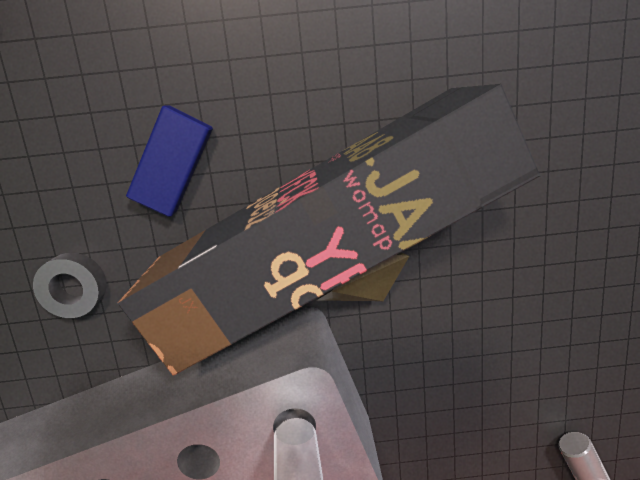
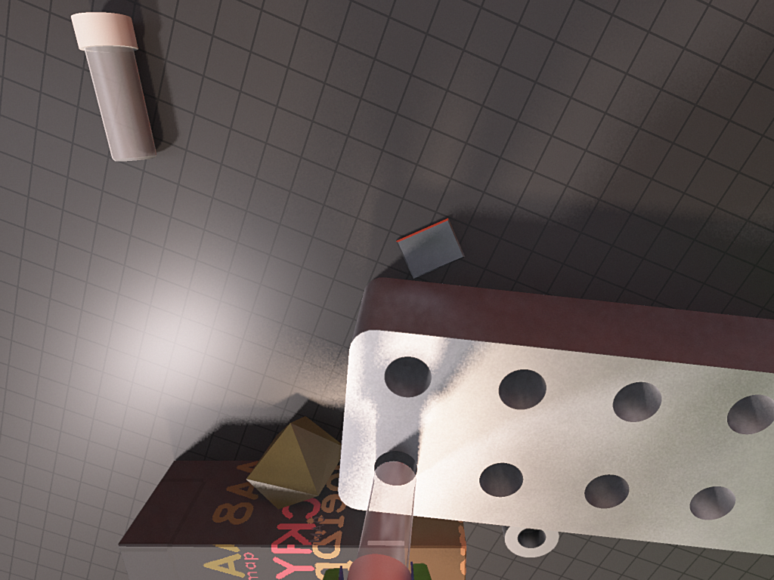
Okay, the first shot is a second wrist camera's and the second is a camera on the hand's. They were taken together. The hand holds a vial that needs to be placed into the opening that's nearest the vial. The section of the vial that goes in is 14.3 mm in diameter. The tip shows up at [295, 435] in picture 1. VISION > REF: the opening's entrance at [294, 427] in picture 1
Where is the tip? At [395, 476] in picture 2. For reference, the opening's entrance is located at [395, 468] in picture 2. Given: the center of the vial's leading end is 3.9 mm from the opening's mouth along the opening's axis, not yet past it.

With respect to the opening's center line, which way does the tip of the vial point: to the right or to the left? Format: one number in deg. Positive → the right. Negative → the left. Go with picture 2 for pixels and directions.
4.8
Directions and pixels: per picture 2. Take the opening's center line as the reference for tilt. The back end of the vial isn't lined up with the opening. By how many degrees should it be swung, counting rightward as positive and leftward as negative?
+4.8°
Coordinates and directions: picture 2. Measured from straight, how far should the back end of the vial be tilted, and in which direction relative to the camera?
2.5°, toward the camera
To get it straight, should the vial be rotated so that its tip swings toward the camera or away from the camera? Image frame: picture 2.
Away from the camera
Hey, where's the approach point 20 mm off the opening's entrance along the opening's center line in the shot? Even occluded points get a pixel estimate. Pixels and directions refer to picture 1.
[294, 470]
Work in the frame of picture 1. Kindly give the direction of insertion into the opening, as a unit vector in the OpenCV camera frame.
[-0.05, -0.28, 0.96]
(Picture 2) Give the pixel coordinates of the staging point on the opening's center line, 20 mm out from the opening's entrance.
[393, 515]
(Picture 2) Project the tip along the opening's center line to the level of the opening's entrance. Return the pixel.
[395, 467]
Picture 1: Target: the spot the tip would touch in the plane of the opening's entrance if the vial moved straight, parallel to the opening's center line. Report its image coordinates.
[295, 427]
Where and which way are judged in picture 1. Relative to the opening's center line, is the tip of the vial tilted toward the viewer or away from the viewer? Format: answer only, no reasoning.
away
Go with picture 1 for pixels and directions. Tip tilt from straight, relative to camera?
4.4° away from the camera.
